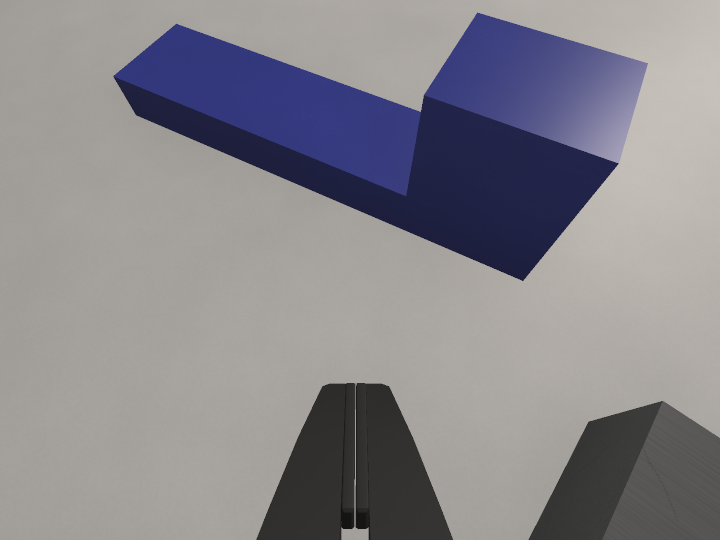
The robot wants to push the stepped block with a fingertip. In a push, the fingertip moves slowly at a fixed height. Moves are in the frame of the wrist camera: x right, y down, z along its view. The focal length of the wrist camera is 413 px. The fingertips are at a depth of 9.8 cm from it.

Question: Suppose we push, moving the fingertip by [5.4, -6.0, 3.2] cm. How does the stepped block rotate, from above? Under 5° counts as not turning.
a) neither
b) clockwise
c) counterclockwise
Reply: c
